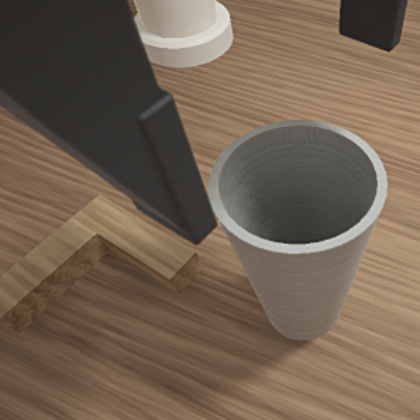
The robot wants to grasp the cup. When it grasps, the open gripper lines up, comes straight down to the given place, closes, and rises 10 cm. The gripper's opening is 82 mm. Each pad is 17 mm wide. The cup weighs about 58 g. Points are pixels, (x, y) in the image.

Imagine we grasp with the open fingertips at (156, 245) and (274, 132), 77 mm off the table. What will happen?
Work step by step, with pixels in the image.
Way in: clear.
Between the pads: nothing. They close 4 mm to the side of it.
Answer: The fingers miss it, and close on air.
